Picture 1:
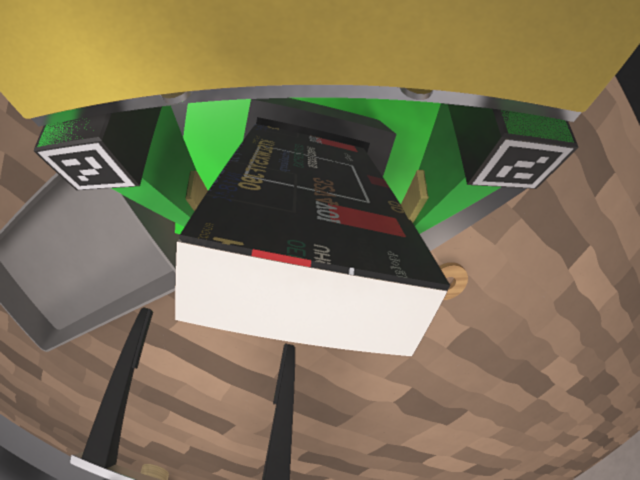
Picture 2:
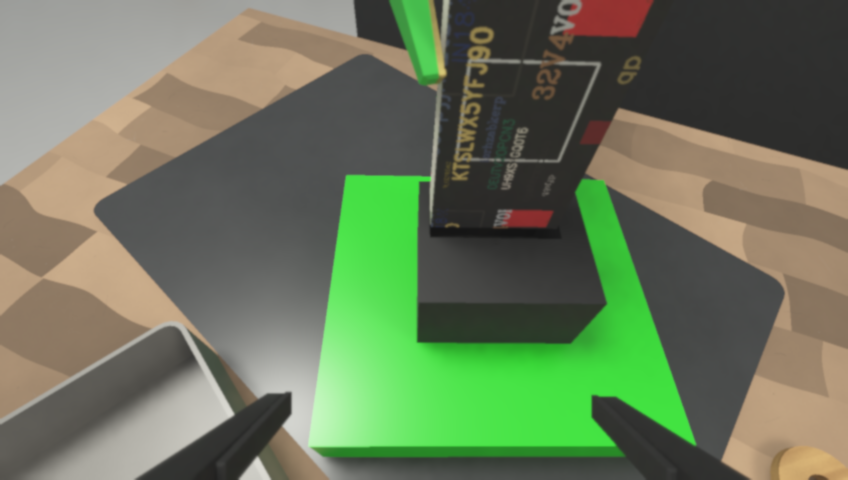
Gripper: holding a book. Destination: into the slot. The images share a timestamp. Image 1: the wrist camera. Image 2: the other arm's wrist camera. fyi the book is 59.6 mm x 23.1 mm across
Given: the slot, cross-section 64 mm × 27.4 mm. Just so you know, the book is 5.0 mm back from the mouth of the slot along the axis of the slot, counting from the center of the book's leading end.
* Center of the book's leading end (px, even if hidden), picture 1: [305, 155]
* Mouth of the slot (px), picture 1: [308, 152]
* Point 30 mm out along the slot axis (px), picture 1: [309, 168]
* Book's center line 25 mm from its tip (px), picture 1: [305, 168]
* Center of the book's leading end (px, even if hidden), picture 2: [491, 210]
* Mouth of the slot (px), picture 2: [493, 215]
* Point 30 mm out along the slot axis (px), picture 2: [505, 173]
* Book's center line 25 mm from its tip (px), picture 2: [500, 174]
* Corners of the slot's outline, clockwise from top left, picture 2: [429, 193], [551, 195], [562, 239], [429, 237]
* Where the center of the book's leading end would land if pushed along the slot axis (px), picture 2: [489, 216]
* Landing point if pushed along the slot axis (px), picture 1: [305, 152]

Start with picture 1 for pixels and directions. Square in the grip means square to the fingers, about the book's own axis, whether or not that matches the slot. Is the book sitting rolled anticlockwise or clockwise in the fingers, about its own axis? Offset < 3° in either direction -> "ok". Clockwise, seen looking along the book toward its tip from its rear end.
Clockwise

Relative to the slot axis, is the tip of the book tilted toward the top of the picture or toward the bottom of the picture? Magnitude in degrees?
0.0°
